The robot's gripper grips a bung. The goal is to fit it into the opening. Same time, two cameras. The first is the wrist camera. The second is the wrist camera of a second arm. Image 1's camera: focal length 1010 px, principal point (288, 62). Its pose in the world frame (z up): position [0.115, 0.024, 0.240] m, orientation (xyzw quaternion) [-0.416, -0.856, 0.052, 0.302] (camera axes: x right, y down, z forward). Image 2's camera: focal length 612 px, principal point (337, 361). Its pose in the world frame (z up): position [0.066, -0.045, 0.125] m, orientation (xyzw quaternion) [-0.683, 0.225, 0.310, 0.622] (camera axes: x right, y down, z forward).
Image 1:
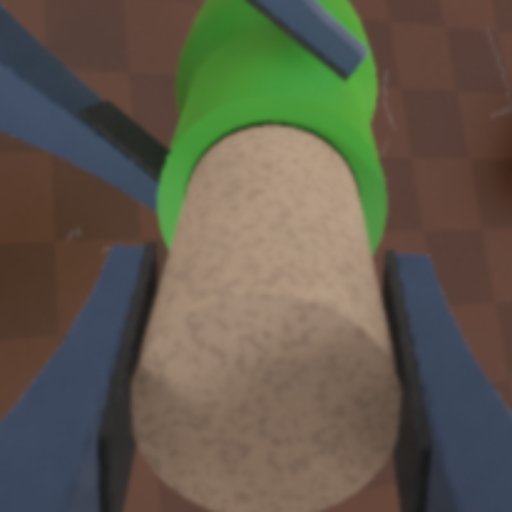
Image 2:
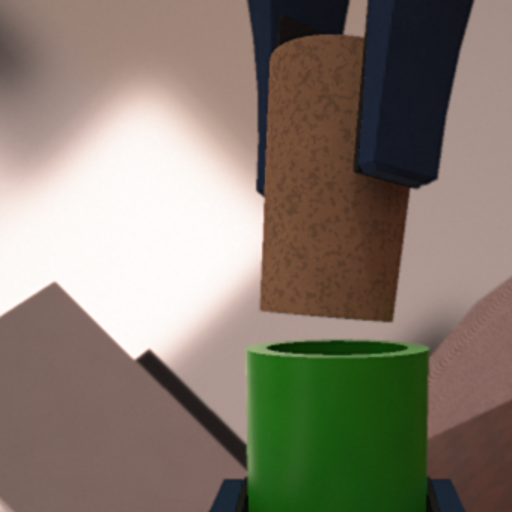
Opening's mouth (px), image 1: (272, 206)
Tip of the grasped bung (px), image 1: (272, 205)
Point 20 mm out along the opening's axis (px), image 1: (270, 272)
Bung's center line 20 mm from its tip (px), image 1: (269, 292)
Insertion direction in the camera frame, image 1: [0.00, -0.24, 0.97]
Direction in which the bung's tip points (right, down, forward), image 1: [0.00, -0.34, 0.94]
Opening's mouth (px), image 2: (337, 347)
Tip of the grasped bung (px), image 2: (326, 316)
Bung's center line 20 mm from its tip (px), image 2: (336, 194)
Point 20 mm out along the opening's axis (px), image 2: (337, 225)
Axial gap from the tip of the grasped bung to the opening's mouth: 5.2 mm
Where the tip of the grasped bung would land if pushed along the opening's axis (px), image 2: (326, 347)
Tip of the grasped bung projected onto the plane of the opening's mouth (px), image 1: (272, 190)

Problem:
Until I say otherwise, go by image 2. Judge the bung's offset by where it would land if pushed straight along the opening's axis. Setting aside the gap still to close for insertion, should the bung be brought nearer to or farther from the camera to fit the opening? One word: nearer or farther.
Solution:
farther

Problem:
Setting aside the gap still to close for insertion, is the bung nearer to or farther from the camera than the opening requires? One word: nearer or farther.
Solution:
nearer

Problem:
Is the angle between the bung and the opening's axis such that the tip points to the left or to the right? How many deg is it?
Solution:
5° left

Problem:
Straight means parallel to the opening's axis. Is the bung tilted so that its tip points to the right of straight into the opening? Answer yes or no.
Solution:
no

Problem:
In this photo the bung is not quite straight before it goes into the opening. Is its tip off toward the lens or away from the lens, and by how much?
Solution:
Toward the lens, 4°
